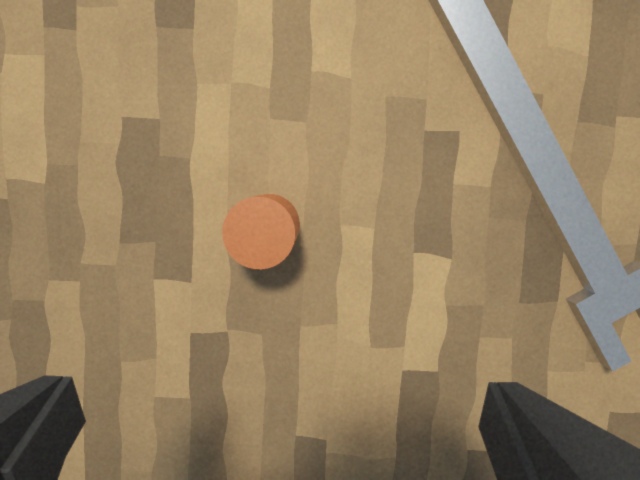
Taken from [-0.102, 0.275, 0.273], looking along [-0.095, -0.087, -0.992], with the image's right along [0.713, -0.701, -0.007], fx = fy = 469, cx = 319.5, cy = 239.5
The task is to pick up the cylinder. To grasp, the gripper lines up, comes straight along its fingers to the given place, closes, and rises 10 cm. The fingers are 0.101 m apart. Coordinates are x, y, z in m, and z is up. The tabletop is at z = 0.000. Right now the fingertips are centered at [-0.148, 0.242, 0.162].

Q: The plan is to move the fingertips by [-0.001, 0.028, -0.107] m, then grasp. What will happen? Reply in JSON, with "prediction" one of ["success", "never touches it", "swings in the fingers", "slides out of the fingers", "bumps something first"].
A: {"prediction": "never touches it"}

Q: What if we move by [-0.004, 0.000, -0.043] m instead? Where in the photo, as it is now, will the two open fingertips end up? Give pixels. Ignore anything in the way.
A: [136, 348] and [431, 352]

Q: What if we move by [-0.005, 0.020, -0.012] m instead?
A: [38, 341] and [405, 345]

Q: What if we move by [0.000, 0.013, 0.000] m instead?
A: [41, 363] and [447, 368]

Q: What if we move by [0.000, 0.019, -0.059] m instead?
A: [123, 291] and [395, 294]

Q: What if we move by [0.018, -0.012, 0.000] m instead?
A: [162, 382] and [567, 388]

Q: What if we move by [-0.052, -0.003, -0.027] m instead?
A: [21, 473] and [337, 478]
